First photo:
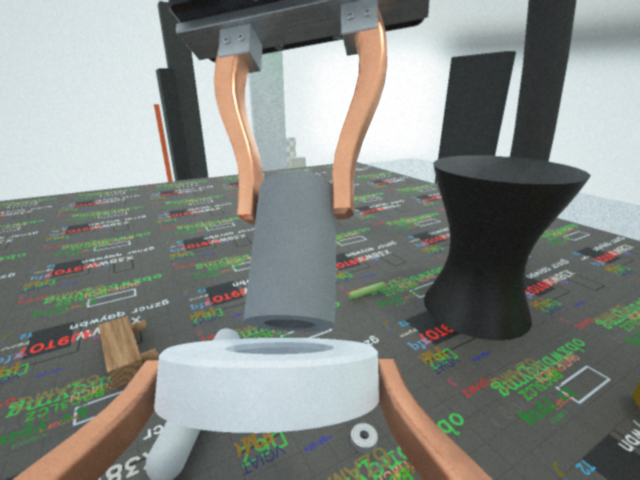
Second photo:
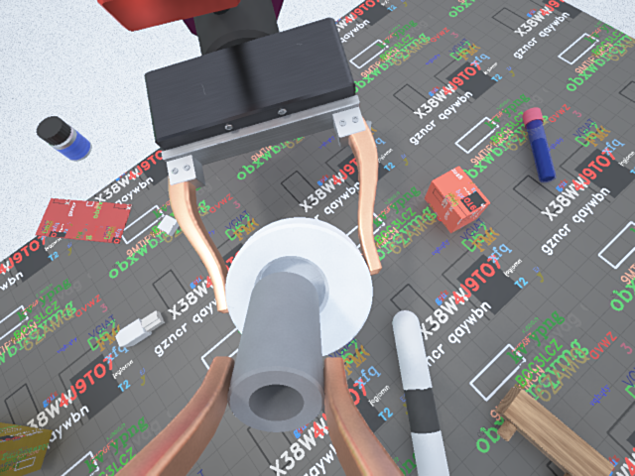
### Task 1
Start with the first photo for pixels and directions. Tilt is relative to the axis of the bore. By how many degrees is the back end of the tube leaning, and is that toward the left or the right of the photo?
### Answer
3°, toward the right.

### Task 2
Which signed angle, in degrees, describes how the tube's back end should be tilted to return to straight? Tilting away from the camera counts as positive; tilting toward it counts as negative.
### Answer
-12°

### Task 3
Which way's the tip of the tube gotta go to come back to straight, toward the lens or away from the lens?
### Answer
Away

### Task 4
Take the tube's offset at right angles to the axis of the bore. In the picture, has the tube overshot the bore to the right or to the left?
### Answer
It has overshot to the right.

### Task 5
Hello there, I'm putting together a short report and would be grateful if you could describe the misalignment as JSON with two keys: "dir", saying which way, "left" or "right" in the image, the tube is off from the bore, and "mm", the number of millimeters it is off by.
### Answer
{"dir": "right", "mm": 3.5}
